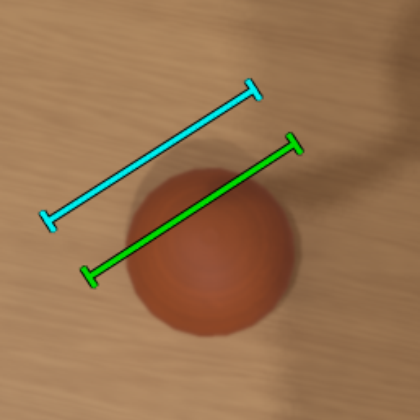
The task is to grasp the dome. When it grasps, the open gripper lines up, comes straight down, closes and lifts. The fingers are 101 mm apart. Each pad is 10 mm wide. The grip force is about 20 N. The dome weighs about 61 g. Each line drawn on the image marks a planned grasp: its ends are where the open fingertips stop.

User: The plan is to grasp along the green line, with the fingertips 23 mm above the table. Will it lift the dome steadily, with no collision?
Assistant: No
